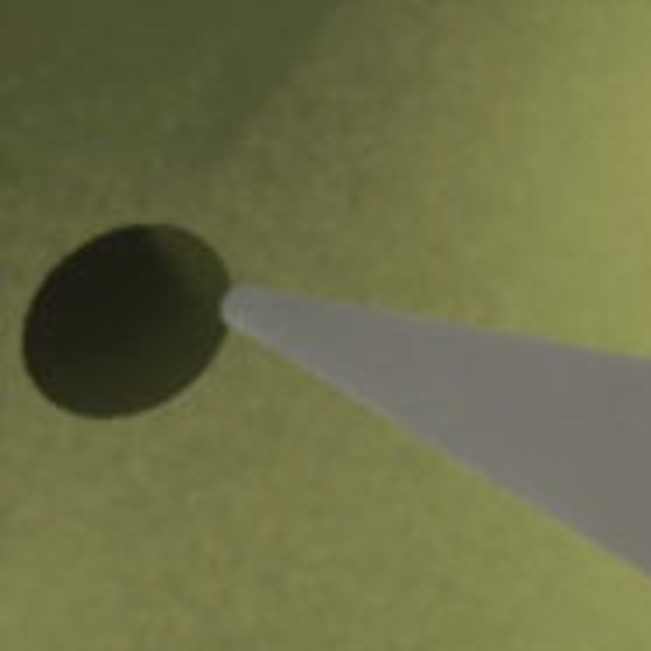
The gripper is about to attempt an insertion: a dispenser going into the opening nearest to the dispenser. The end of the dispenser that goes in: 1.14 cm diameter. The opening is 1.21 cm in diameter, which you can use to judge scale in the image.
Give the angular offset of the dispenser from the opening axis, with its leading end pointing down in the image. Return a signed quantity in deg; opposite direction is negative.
5
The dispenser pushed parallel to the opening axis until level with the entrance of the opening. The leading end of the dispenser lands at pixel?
(163, 241)
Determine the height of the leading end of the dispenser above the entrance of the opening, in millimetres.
11.5 mm
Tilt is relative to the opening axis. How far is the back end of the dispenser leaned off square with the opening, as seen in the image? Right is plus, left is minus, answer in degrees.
9°
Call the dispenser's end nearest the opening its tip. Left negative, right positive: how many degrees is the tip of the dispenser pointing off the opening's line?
-9°
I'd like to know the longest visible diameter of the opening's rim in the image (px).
227 px
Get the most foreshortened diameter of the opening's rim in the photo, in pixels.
179 px
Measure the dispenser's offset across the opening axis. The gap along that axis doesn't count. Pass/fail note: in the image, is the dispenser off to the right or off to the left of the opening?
Off to the right
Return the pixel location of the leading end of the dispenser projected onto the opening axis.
(206, 389)
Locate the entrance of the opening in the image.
(130, 321)
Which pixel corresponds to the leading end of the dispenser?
(240, 305)
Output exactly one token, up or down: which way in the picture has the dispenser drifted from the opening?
up
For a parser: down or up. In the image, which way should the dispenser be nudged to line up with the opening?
down
